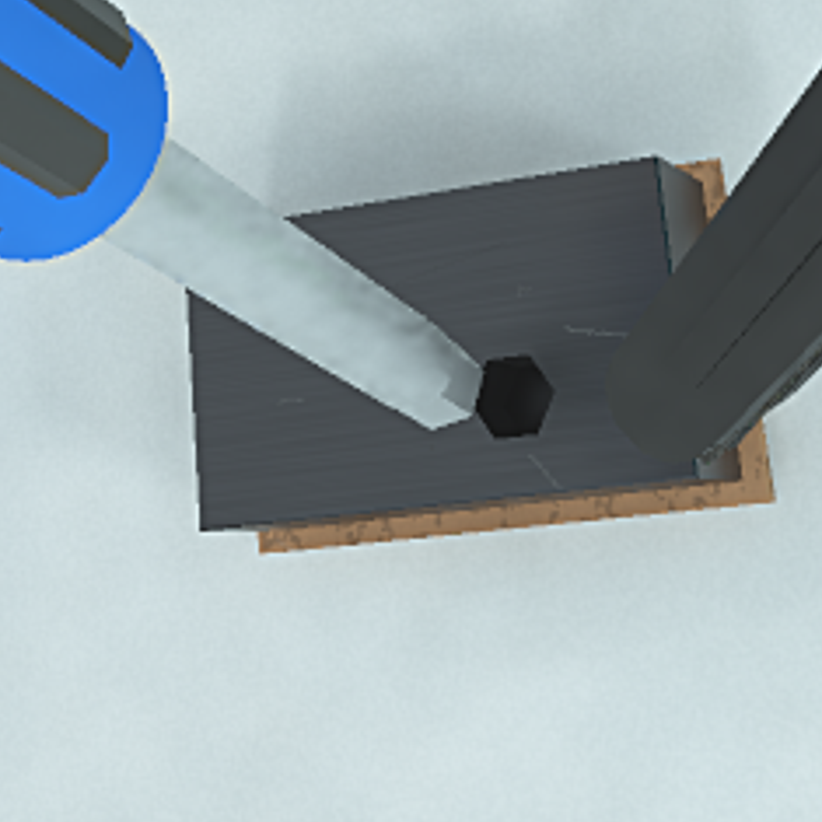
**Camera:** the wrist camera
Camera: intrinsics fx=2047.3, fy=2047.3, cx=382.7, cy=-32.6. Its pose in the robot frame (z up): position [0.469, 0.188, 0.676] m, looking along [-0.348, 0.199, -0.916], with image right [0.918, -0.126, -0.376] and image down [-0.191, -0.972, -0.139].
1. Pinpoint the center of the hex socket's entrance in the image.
(512, 396)
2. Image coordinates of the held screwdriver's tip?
(445, 387)
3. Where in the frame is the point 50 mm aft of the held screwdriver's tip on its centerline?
(241, 256)
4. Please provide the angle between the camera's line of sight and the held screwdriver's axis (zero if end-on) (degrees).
25°
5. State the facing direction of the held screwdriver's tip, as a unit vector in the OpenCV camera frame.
[0.39, 0.40, 0.83]
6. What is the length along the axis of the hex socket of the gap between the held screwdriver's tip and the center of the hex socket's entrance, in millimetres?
11.2 mm
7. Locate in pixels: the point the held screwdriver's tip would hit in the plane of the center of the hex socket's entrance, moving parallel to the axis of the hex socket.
(480, 392)
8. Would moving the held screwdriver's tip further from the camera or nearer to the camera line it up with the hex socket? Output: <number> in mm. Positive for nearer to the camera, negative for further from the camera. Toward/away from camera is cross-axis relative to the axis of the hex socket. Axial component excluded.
3.8
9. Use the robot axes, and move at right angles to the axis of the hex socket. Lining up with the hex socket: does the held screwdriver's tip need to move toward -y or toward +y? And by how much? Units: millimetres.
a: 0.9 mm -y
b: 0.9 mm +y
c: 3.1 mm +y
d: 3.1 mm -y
a
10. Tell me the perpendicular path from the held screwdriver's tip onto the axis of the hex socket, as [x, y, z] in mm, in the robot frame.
[3.7, -0.9, 0.1]
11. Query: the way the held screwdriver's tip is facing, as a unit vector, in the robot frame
[-0.01, -0.27, -0.96]
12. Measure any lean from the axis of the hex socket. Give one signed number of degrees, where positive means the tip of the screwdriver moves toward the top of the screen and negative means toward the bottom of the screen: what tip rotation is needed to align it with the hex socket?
10
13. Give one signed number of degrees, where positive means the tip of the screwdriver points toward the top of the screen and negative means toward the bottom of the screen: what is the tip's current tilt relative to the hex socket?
-10
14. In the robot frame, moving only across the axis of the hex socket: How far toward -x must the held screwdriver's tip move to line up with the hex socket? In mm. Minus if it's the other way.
-3.7
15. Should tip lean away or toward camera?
away
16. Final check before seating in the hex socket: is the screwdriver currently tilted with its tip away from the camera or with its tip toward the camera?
It is tilted with its tip 2° toward the camera.
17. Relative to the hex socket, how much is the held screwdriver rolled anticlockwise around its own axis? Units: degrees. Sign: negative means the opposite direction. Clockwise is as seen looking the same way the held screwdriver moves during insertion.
12
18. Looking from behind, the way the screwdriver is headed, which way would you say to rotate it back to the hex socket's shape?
Clockwise.
